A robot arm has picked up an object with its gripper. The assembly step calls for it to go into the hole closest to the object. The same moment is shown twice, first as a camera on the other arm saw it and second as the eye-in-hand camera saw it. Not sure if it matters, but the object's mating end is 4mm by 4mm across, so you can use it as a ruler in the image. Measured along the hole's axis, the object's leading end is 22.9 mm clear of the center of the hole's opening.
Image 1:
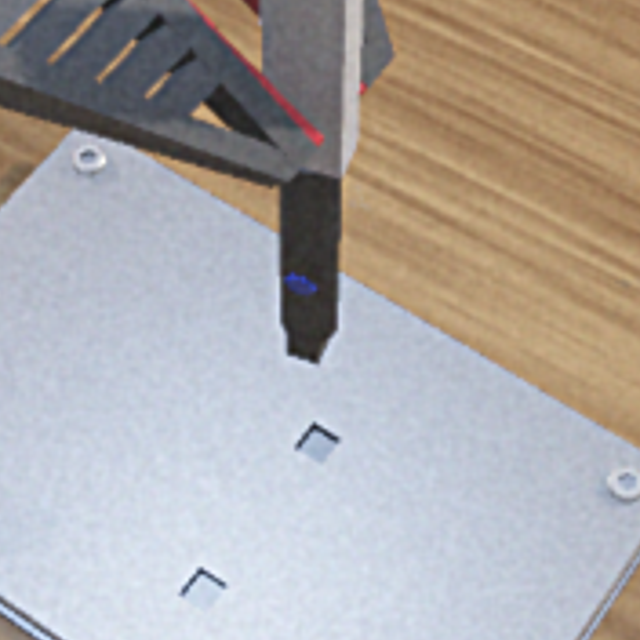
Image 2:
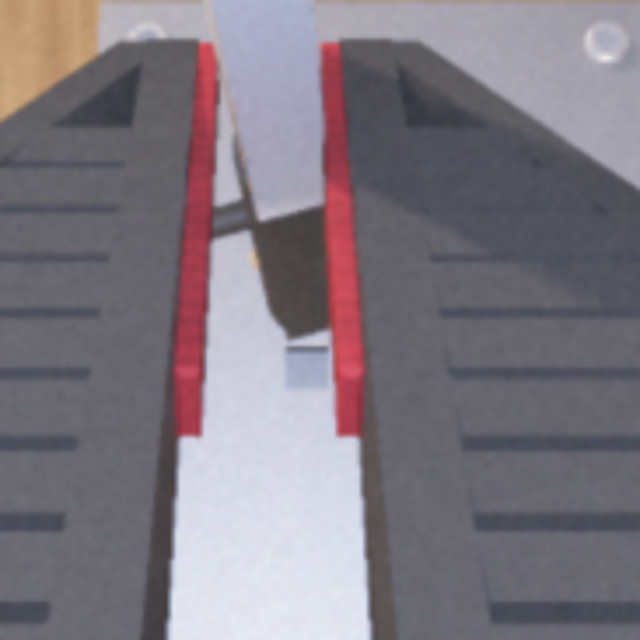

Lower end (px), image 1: (308, 347)
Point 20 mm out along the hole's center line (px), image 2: (311, 314)
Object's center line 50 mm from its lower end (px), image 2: (265, 76)
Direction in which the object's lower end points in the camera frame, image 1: [-0.04, 0.58, 0.81]
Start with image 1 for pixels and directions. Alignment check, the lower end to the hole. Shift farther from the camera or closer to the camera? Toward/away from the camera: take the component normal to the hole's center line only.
Closer
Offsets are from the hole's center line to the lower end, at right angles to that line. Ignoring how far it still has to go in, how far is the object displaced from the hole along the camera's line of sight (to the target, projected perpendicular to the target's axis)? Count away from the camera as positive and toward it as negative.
+1.0 mm
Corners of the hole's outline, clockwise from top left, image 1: (313, 421), (341, 439), (321, 465), (293, 447)
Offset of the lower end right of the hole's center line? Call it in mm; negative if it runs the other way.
0.0
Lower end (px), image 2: (303, 314)
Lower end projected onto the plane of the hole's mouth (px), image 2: (298, 374)
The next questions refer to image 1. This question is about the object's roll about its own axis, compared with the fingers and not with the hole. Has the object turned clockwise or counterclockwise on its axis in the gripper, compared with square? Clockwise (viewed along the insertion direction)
Counterclockwise
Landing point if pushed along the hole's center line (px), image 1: (316, 435)
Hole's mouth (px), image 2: (306, 367)
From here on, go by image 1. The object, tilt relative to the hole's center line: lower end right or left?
Left
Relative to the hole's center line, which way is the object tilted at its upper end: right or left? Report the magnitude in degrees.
Right, 3°
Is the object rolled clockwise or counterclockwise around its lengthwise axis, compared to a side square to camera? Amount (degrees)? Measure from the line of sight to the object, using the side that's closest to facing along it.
Unclear from this view: somewhere between 41° clockwise and 11° clockwise. I'd look again from closer, or from another side.
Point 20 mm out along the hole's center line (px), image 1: (310, 367)
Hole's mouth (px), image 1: (317, 443)
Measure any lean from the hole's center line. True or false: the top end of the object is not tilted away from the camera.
False
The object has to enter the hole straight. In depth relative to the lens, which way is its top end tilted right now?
Away from the lens
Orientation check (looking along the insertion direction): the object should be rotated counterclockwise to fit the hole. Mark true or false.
False
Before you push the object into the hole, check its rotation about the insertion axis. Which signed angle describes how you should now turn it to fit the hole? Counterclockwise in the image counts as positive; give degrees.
-15°
